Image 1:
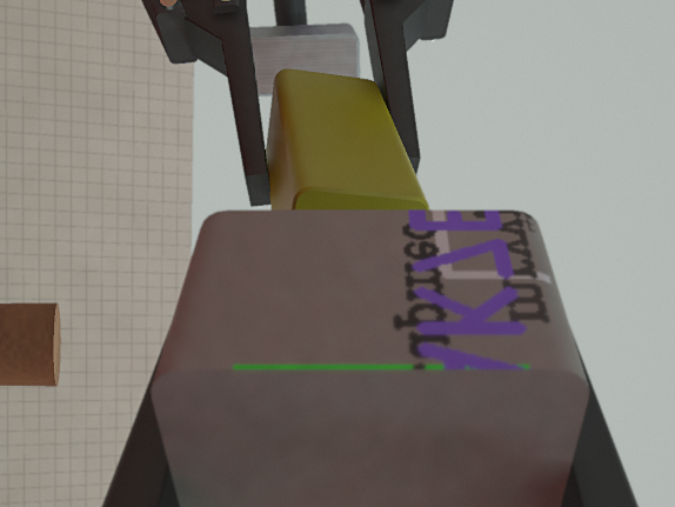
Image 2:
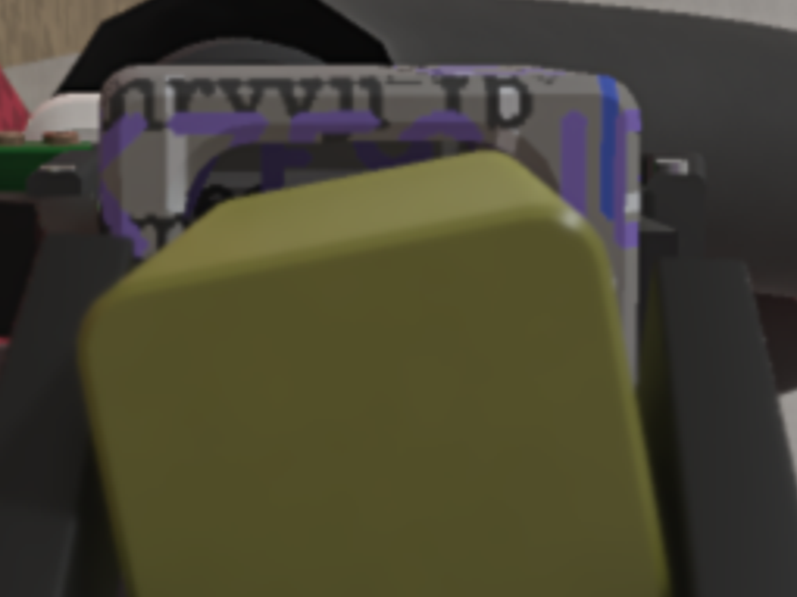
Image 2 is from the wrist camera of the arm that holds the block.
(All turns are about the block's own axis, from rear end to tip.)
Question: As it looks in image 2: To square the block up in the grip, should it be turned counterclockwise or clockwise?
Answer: clockwise
